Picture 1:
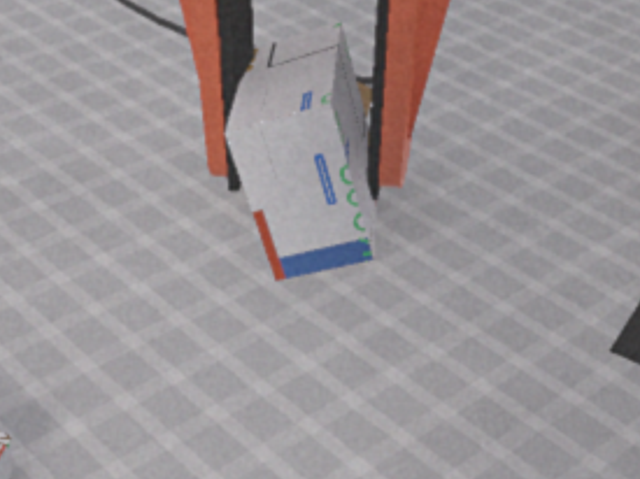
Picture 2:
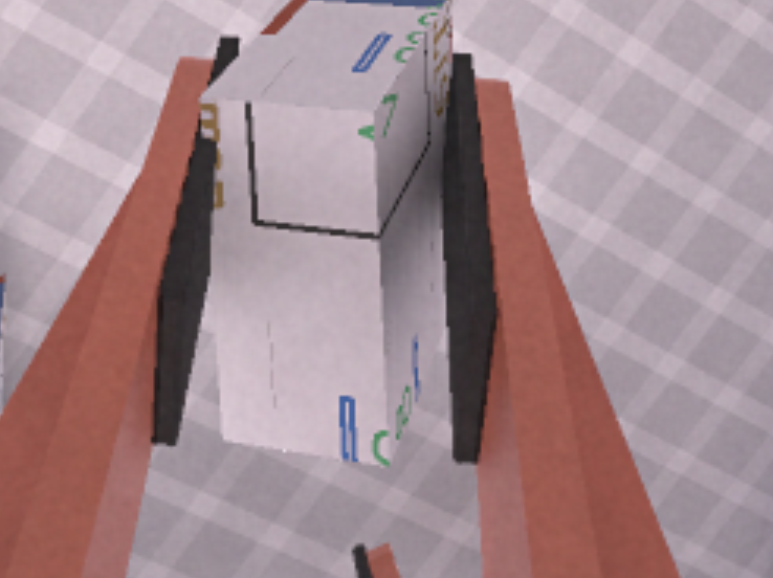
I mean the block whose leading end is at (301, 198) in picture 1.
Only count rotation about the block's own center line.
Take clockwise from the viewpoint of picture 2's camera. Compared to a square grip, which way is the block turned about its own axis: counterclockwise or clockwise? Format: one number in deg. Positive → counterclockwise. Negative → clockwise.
-17

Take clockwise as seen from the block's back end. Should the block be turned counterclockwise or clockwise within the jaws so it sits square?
Counterclockwise

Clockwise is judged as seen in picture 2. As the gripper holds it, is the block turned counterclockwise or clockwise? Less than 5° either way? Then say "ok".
Clockwise
